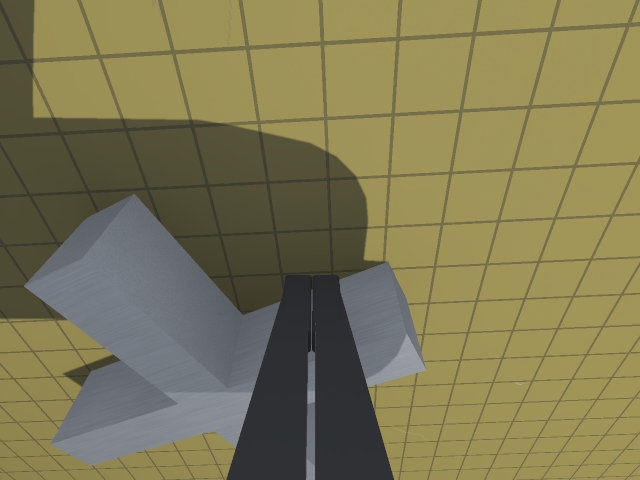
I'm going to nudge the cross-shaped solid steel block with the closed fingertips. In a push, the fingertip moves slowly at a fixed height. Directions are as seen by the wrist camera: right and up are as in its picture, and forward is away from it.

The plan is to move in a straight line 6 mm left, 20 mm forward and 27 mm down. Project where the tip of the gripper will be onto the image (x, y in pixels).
[295, 354]

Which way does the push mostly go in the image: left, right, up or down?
down

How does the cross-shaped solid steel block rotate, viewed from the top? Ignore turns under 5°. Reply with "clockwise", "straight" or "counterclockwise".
clockwise
